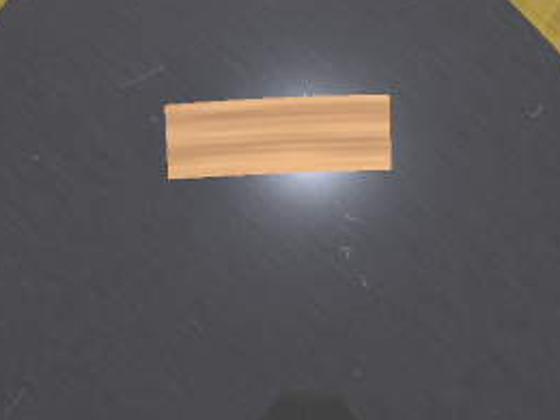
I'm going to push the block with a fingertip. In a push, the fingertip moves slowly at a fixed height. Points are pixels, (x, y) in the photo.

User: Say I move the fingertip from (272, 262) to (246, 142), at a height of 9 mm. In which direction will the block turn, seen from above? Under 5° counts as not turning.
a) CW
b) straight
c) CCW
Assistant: a
